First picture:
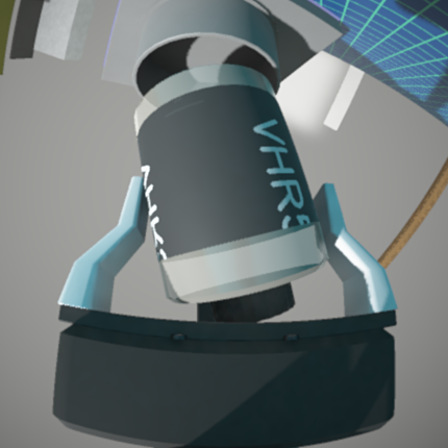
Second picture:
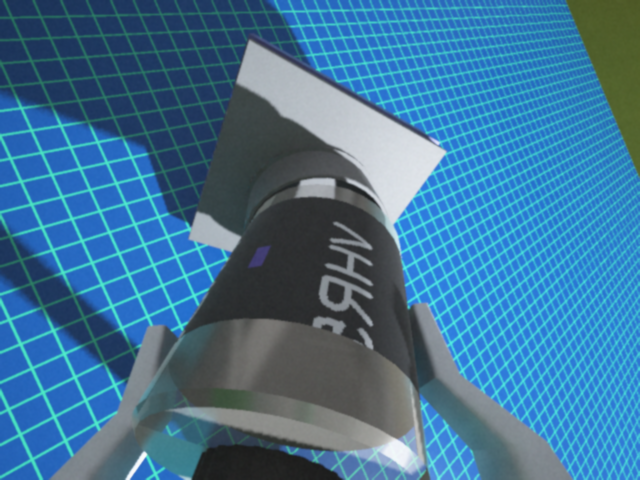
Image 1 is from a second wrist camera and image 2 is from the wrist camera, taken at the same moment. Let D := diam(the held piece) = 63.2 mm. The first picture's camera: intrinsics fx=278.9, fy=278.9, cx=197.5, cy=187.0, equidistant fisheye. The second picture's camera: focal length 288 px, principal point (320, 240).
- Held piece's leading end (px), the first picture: (204, 108)
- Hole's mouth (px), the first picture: (206, 86)
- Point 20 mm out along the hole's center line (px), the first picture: (204, 124)
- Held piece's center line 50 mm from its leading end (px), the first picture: (232, 215)
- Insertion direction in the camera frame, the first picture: [0.04, -0.96, 0.26]
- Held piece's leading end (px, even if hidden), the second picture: (322, 250)
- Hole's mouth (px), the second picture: (318, 243)
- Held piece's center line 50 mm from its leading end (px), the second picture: (299, 357)
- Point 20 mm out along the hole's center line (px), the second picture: (324, 273)
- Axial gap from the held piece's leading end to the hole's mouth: 9.6 mm
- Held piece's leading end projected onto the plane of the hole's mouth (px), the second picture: (320, 237)
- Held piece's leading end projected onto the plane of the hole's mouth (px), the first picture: (204, 90)
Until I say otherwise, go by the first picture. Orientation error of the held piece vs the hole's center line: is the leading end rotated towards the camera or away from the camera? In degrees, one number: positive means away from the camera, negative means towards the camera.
+1
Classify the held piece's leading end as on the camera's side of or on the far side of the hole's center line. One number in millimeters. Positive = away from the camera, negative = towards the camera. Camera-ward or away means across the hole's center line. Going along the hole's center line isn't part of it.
+3.5
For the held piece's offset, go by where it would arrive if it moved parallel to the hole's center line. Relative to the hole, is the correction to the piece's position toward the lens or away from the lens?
Toward the lens
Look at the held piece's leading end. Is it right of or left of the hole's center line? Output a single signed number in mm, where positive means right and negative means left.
-0.6
